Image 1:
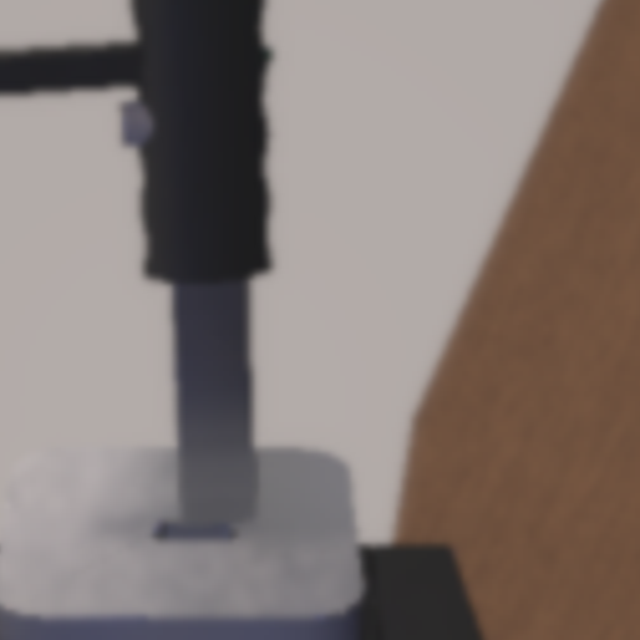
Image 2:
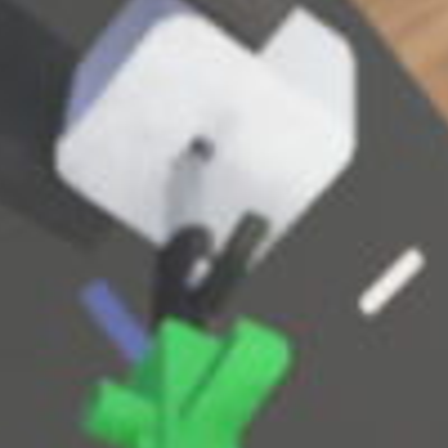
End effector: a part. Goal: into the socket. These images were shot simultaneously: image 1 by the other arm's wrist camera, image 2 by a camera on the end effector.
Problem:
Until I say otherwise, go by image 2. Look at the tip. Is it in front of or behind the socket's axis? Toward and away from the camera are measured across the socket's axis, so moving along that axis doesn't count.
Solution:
behind

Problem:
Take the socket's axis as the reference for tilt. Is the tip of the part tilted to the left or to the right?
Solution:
The tip is tilted to the left.
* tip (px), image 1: (216, 516)
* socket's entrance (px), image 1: (194, 528)
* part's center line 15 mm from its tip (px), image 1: (207, 259)
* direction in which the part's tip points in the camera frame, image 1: [0.04, 0.93, 0.37]
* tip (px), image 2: (186, 171)
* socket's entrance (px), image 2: (194, 157)
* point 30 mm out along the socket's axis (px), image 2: (170, 347)
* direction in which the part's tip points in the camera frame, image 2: [0.01, -0.54, 0.84]
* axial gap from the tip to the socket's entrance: 0.7 mm
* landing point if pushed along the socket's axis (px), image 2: (186, 167)
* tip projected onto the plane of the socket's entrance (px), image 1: (216, 528)
